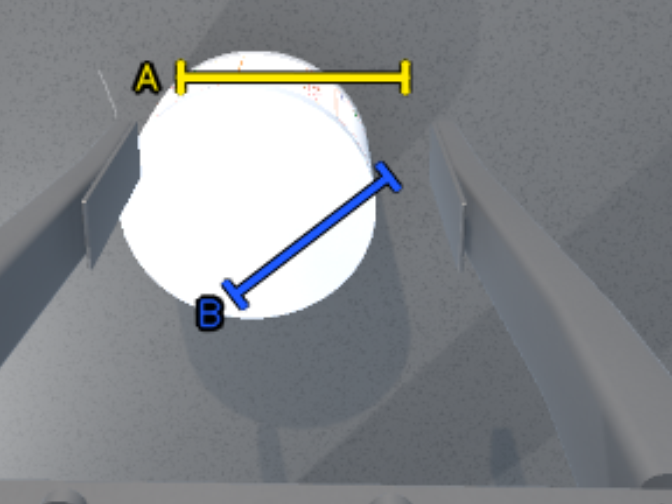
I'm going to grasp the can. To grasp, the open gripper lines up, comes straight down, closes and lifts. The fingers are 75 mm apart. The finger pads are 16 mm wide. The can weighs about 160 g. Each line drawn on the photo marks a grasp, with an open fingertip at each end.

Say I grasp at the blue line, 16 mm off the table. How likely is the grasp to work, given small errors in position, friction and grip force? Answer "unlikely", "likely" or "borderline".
unlikely
